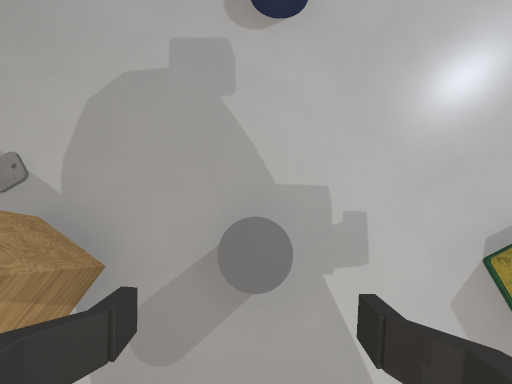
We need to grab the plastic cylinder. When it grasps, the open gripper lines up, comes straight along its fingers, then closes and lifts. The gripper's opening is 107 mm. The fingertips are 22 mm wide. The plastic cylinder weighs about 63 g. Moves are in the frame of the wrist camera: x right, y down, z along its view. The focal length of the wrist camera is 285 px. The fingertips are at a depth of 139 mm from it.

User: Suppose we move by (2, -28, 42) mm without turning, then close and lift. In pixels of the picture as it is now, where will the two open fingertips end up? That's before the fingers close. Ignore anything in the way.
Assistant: (169, 237) and (337, 242)

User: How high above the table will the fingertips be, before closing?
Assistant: 28 mm

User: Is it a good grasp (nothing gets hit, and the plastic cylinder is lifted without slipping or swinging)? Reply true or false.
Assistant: true

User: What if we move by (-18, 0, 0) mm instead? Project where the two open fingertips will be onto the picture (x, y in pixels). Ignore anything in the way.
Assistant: (100, 309) and (320, 315)

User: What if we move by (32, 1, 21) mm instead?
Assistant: (211, 295) and (401, 300)
